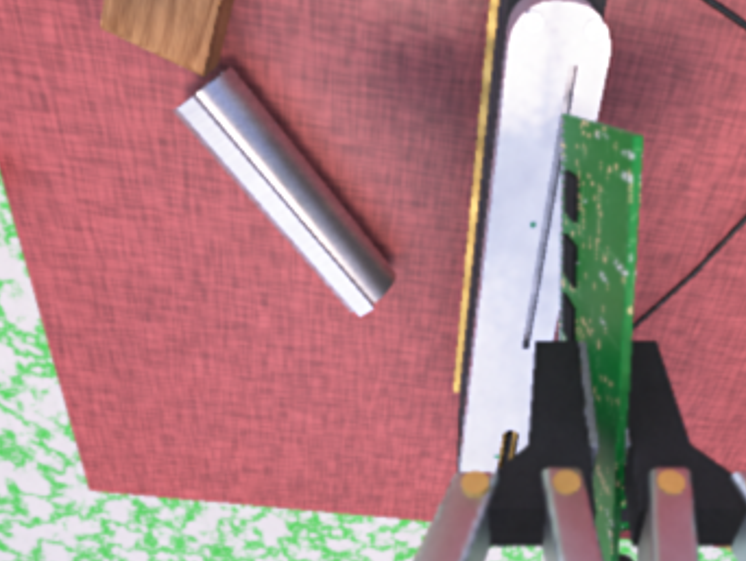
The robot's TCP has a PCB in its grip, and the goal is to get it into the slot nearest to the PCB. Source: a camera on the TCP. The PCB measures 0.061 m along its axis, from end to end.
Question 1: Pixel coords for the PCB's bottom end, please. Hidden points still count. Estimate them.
(562, 310)
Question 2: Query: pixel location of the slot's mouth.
(546, 225)
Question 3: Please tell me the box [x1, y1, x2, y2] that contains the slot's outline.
[522, 68, 577, 346]
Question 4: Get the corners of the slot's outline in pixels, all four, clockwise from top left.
(567, 68), (577, 70), (529, 346), (522, 345)
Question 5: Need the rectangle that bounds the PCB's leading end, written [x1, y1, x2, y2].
[557, 124, 568, 461]
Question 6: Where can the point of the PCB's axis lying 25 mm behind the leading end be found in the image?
(581, 346)
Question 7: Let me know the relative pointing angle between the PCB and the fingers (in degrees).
22
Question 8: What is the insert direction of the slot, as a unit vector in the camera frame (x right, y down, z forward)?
[-0.04, -0.61, 0.79]
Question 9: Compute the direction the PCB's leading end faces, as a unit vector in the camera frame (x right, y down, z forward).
[-0.10, -0.40, 0.91]
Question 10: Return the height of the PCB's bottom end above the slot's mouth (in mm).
50
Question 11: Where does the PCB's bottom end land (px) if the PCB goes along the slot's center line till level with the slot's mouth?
(546, 225)
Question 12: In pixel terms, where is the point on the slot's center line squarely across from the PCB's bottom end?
(561, 311)
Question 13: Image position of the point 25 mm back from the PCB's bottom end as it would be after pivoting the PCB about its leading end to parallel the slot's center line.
(573, 370)
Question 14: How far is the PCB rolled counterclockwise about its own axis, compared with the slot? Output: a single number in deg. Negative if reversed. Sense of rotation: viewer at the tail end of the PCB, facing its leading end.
7
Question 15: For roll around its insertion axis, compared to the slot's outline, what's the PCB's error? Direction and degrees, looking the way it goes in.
Counterclockwise 7°
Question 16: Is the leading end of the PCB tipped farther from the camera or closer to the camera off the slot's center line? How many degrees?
13° farther
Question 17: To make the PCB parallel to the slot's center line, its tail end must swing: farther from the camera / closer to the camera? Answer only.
Farther
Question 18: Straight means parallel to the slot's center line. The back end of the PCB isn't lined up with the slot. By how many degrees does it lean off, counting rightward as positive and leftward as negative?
+6°
